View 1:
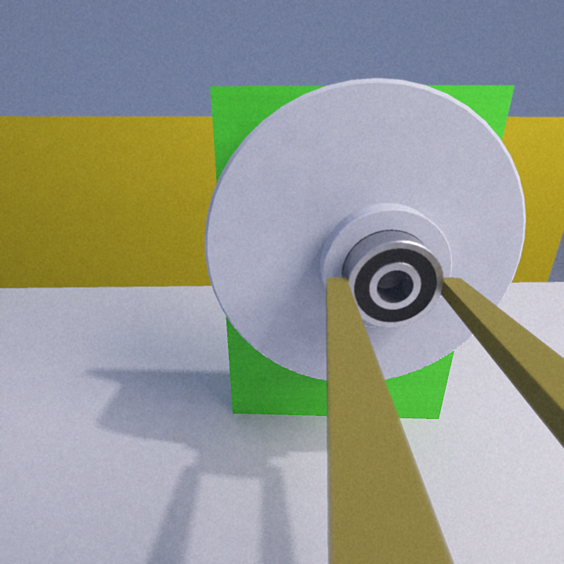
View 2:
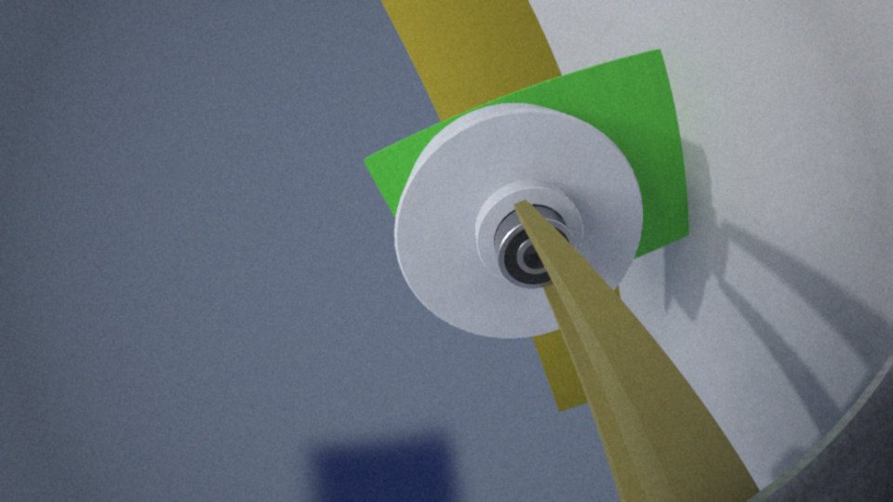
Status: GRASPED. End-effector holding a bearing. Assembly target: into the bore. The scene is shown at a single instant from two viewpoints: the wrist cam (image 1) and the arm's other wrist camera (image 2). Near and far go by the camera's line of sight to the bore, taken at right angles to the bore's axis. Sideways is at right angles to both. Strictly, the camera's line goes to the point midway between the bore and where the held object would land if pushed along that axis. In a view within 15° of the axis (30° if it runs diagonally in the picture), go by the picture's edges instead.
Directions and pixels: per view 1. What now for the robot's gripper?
It's lined up and straight, so slide it straight in.
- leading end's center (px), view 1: [386, 273]
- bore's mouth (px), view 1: [386, 272]
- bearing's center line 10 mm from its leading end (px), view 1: [394, 286]
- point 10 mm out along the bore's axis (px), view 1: [393, 285]
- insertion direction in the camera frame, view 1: [0.04, -0.40, 0.92]
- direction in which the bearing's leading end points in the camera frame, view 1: [0.04, -0.40, 0.91]
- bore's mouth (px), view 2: [531, 239]
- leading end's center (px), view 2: [531, 241]
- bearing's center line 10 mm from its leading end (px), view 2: [537, 255]
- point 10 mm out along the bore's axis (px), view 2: [537, 253]
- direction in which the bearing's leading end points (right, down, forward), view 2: [0.03, -0.49, 0.87]
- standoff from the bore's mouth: 1 mm
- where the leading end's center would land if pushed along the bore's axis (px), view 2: [531, 240]
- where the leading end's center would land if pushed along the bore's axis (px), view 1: [386, 272]
